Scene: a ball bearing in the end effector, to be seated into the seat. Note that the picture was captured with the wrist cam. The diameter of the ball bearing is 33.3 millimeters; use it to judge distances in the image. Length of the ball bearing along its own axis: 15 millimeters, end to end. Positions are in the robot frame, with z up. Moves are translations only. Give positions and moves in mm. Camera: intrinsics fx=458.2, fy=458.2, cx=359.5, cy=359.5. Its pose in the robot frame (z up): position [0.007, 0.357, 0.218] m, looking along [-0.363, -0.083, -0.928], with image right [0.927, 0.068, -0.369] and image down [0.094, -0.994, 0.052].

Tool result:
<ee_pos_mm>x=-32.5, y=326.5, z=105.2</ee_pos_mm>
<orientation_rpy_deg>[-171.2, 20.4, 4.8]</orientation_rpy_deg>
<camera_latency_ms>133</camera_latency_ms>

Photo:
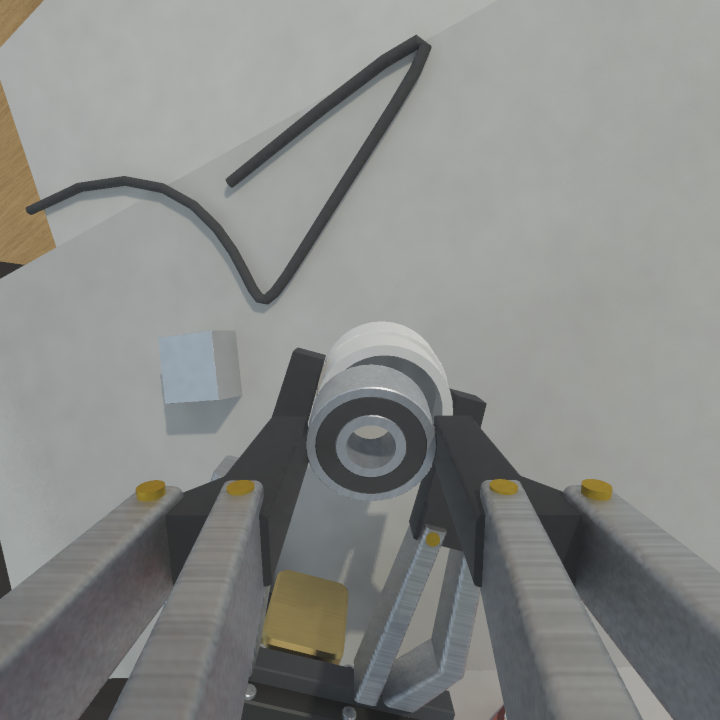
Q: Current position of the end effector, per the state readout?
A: x=-32.5, y=326.5, z=105.2
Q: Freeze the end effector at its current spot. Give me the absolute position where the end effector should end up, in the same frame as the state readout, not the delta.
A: x=-32.5, y=326.5, z=105.2
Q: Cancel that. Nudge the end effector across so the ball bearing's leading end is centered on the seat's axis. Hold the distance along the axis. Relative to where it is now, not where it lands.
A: x=3.7, y=0.7, z=-1.3
